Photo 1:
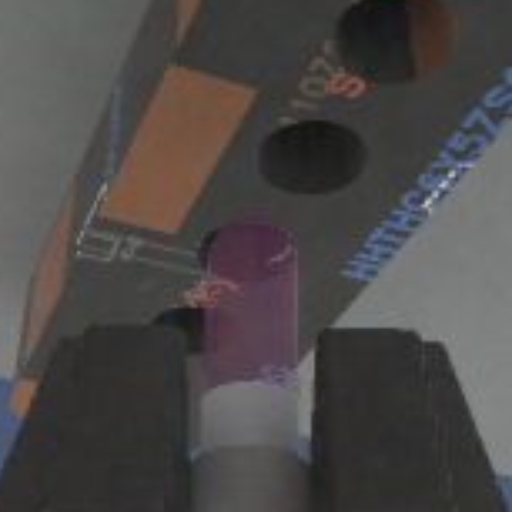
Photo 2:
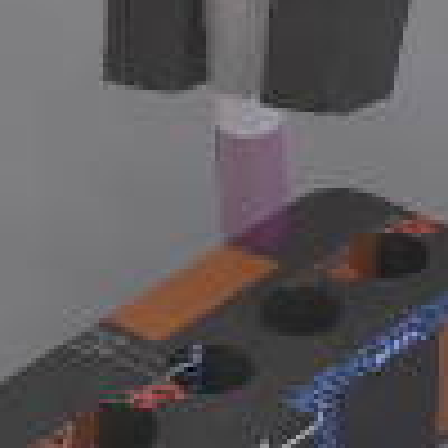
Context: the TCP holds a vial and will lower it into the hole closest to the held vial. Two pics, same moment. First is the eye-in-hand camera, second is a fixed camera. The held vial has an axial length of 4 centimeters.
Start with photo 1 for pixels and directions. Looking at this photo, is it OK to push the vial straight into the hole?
Not yet. Move the vial 0.62 cm right. Then guide it straight in.
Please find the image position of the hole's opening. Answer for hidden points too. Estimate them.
(312, 159)
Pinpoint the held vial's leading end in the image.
(253, 225)
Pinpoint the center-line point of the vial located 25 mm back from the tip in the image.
(249, 460)
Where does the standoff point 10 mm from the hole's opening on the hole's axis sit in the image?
(316, 235)
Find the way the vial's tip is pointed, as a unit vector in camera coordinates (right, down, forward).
[0.00, -0.81, 0.59]
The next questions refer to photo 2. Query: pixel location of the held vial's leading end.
(252, 248)
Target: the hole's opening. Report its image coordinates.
(299, 310)
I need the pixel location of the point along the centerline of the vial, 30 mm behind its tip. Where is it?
(246, 48)
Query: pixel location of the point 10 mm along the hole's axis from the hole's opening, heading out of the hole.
(299, 245)
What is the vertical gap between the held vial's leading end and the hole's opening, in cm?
0.85 cm
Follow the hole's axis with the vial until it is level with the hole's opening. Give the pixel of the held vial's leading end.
(252, 304)
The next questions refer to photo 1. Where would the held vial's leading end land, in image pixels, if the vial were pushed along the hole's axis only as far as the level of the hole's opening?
(253, 161)
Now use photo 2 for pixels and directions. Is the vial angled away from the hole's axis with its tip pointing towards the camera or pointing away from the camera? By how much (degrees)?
Away, 1 degree
